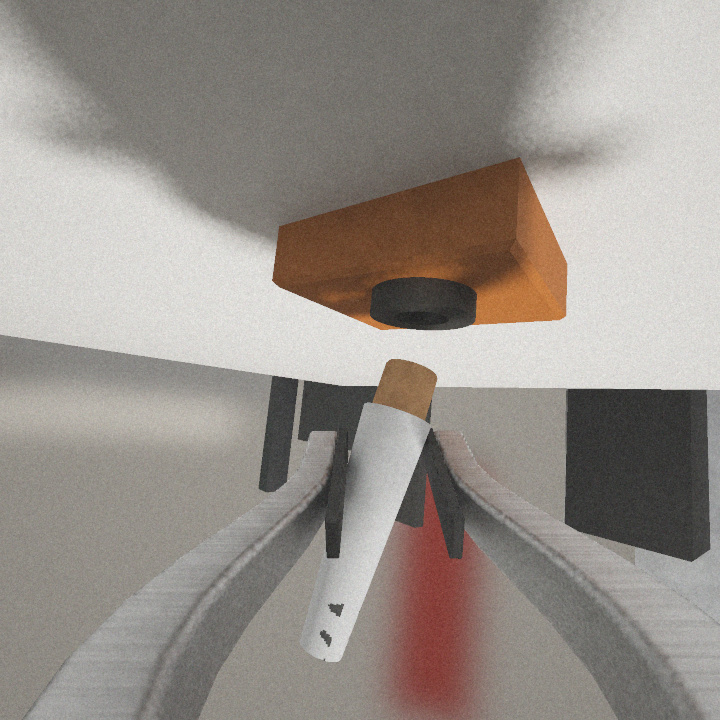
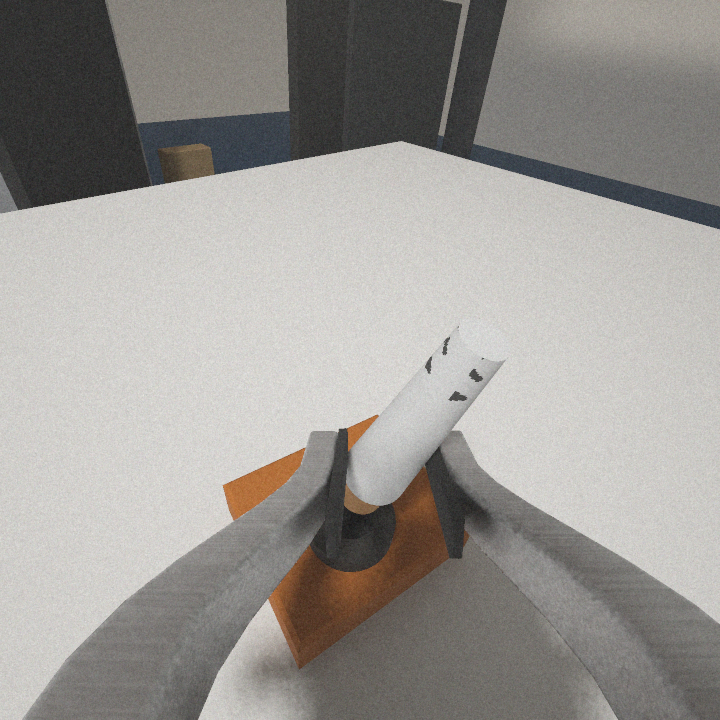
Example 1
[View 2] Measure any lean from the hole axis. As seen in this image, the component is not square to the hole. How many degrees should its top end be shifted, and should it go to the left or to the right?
15 degrees, to the left
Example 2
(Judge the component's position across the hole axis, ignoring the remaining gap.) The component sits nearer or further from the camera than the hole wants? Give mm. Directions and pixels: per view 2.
Further, 1 mm.
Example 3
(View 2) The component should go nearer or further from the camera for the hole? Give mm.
Nearer, 1 mm.
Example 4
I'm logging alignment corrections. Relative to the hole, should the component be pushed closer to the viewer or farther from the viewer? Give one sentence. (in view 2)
It should be pushed closer to the viewer.
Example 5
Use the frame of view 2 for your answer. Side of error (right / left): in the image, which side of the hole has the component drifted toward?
Right
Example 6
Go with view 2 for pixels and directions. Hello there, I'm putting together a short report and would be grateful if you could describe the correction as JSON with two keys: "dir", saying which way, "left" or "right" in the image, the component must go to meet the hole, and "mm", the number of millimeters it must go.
{"dir": "left", "mm": 1}
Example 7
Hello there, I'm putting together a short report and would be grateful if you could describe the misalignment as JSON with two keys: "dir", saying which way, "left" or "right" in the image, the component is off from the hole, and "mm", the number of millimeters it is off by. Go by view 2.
{"dir": "right", "mm": 1}
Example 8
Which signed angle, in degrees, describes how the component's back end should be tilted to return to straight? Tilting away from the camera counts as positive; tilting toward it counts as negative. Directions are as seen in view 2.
+7°
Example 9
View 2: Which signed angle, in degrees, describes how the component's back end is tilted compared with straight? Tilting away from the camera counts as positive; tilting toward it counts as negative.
-7°
